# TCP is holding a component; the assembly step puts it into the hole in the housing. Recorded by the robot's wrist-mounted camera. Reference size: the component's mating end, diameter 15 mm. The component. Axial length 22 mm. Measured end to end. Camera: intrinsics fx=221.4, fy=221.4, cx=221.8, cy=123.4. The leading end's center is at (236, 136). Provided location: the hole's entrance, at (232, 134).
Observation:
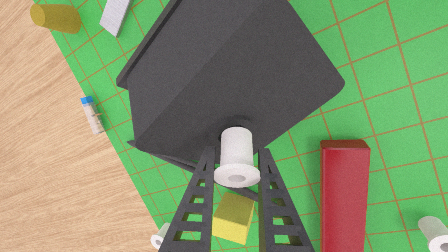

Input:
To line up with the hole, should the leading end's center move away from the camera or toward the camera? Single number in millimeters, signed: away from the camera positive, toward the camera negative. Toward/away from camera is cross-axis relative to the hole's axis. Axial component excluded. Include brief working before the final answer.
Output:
Leading end at (236, 136), hole at (232, 134)
Gap along the axis ≈ 6.6 mm
Pushed straight in, it lands at (232, 125)
Its miss has a component of 8.1 px toward the camera
Scale that way ≈ 0.99 px/mm
Offset = 8.1 / 0.99 = 8.2 mm
Answer: 8.2

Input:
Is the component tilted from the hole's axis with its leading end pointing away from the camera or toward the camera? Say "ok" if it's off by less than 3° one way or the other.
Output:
Away

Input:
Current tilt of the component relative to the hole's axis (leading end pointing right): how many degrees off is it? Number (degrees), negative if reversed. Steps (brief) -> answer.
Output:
Leading end at (236, 136)
20 mm back along its center line: (237, 173)
If it were straight, that would be at (253, 171)
The difference has a component of 15.1 px left
At about 2.26 px/mm, that's 15.1 / 2.26 = 6.7 mm
Its tail end leans asin(6.7 / 20) = 20° that way, so its leading end points right
Answer: 20

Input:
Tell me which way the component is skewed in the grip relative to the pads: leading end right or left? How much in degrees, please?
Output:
0°

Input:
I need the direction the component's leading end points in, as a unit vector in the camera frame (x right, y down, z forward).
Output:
[0.04, -0.79, 0.61]

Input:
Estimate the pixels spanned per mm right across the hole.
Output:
1.8

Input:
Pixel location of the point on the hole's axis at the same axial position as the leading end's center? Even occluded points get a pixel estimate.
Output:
(236, 144)
